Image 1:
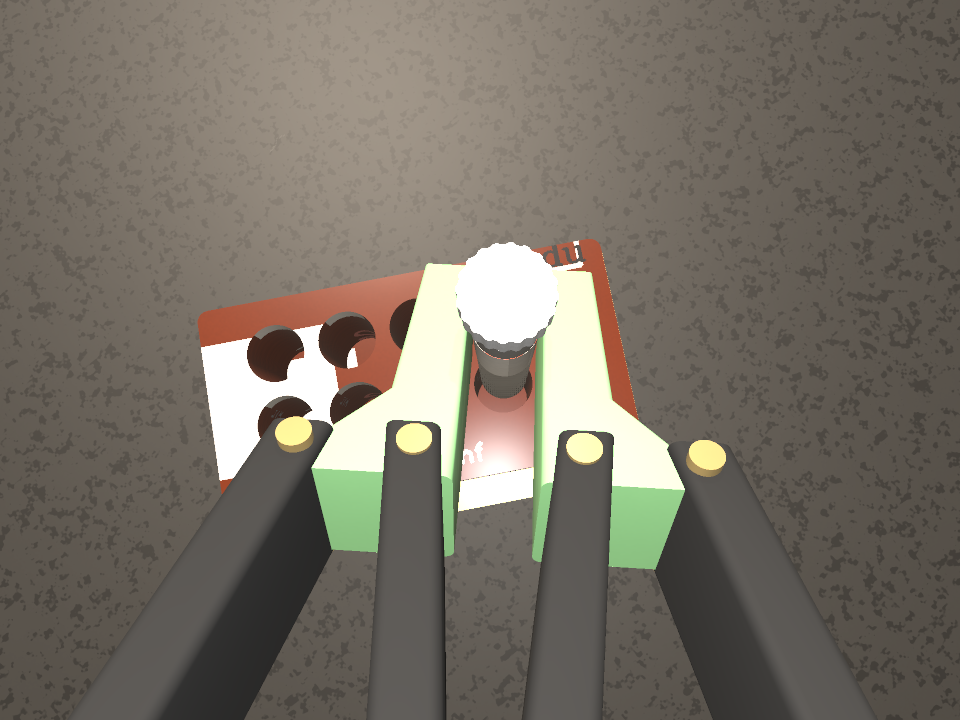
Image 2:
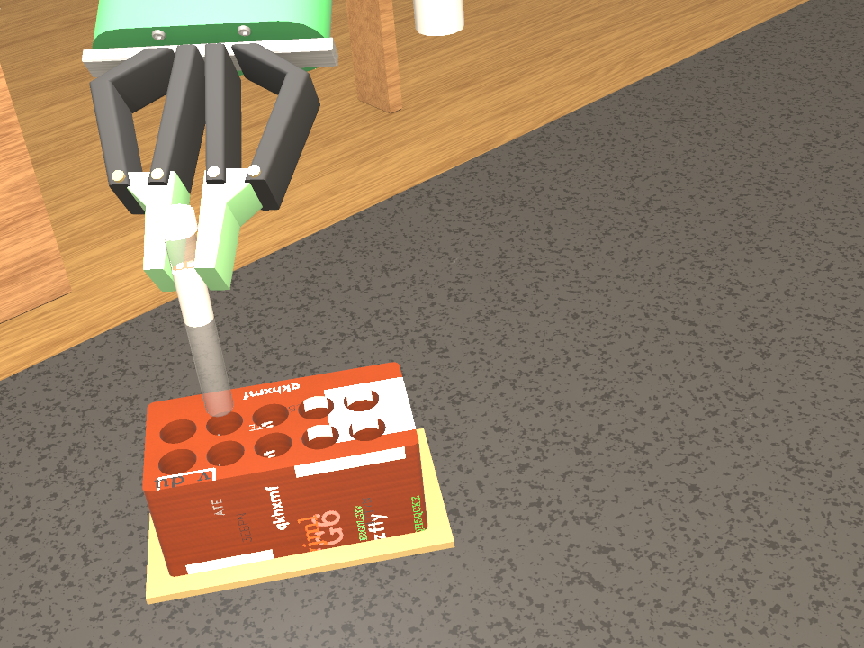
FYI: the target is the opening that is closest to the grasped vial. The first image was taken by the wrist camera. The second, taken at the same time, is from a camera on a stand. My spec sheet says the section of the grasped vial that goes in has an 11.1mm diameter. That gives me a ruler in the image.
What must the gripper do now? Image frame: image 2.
It's lined up and straight, so guide it straight in.
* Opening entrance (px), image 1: (503, 383)
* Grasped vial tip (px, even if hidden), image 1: (503, 376)
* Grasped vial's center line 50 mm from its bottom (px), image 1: (505, 342)
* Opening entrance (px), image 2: (224, 423)
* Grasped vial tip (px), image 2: (220, 408)
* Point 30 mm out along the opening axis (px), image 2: (210, 364)
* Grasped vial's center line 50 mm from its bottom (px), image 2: (195, 305)
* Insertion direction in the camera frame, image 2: [0.07, 0.82, 0.57]
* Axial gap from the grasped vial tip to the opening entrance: 8 mm
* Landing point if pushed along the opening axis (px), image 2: (224, 424)
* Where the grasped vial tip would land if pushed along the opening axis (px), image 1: (503, 380)

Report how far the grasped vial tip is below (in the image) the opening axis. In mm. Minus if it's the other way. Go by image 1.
-1
